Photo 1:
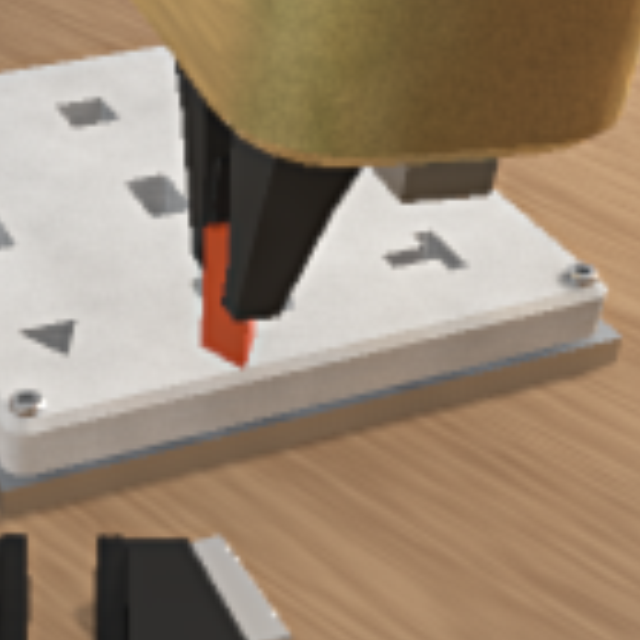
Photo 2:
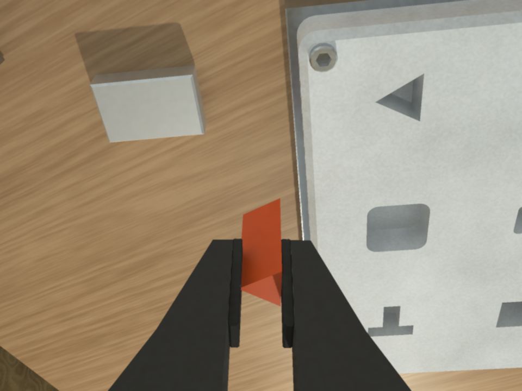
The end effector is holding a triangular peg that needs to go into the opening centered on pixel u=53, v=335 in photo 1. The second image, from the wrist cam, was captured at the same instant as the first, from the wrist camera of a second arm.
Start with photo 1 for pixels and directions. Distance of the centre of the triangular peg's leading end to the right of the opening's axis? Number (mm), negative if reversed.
+34.0
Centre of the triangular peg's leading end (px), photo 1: (233, 351)
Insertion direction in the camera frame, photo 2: [0.01, -0.61, 0.79]
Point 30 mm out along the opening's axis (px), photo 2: (437, 170)
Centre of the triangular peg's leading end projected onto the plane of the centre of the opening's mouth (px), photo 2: (267, 179)
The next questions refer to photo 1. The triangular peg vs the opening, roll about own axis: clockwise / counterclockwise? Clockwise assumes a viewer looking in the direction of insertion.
Clockwise
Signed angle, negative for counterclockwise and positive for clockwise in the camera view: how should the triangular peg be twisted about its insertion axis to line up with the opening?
-6°
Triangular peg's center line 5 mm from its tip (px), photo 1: (234, 328)
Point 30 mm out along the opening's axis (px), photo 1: (54, 203)
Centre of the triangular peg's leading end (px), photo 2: (267, 214)
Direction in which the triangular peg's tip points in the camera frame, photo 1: [0.01, 0.79, 0.61]
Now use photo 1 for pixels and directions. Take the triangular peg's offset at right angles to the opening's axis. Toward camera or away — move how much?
23.5 mm away from the camera.
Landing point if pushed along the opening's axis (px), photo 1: (227, 417)
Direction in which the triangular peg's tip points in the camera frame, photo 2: [0.01, -0.59, 0.81]
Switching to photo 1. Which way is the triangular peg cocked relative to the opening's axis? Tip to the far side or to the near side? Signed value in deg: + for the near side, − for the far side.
-1
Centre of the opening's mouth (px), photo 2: (406, 99)
